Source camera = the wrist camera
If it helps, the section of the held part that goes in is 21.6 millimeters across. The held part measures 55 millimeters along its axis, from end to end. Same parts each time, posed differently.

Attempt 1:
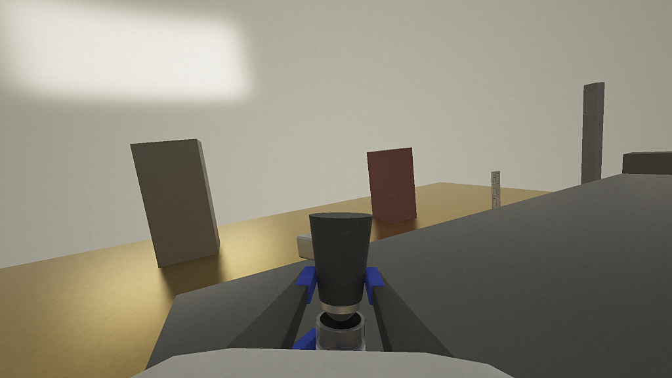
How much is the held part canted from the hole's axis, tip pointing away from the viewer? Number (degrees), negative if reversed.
0

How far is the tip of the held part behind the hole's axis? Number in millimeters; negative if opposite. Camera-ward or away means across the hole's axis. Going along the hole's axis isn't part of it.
0.0

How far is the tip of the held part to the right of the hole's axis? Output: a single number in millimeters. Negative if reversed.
0.0

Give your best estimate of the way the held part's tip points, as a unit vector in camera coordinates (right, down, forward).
[0.00, 1.00, -0.01]

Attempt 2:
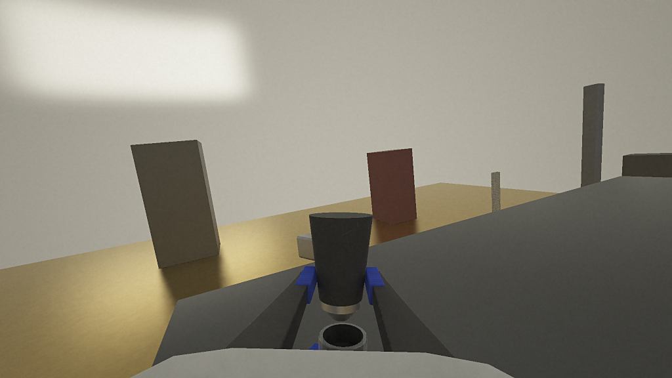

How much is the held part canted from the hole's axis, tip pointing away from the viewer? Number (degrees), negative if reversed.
0

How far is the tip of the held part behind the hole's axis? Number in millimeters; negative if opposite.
-2.9

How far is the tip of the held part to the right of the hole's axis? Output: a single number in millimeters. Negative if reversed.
-1.3

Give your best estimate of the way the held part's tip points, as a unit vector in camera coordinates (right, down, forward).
[0.00, 1.00, -0.01]
